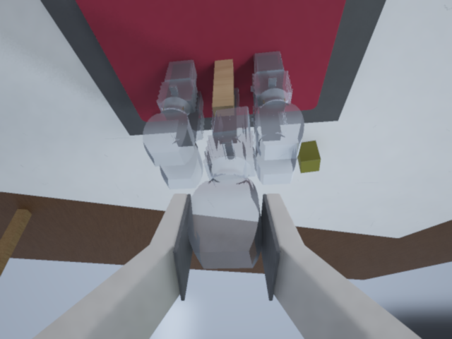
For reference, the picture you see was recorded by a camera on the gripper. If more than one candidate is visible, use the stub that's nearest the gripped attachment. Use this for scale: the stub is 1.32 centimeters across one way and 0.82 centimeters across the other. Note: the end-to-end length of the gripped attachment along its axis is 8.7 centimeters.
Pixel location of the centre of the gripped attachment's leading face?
(233, 118)
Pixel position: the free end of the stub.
(223, 111)
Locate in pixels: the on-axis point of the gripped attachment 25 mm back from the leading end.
(231, 144)
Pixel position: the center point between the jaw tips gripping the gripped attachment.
(226, 217)
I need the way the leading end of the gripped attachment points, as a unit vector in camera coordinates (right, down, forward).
[0.05, -0.71, 0.70]
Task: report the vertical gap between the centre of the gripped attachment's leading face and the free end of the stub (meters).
0.0103 m
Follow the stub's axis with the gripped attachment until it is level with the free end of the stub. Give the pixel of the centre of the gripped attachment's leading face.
(233, 106)
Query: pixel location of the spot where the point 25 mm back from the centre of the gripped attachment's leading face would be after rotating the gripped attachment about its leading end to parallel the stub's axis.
(233, 150)
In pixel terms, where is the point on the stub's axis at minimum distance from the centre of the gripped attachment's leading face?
(223, 122)
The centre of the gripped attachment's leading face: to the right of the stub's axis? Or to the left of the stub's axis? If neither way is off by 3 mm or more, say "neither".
Right
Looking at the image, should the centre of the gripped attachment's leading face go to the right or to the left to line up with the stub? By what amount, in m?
Left, 0.0062 m
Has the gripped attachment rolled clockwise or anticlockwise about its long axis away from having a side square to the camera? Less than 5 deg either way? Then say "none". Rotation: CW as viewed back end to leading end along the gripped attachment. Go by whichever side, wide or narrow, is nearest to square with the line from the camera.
Anticlockwise
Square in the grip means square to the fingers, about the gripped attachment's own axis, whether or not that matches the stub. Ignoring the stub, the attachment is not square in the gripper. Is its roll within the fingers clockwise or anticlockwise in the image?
Anticlockwise
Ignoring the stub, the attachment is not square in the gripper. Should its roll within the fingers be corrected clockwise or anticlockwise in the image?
Clockwise
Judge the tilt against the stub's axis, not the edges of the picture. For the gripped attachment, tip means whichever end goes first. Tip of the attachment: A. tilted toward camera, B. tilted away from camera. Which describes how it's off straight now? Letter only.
B
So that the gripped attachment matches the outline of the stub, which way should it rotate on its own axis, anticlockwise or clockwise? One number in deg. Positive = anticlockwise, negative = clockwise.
-4
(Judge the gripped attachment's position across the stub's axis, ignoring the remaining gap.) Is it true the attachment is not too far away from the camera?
Yes
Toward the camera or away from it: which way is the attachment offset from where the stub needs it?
Toward
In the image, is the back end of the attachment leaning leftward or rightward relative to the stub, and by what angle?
Leftward, 3°
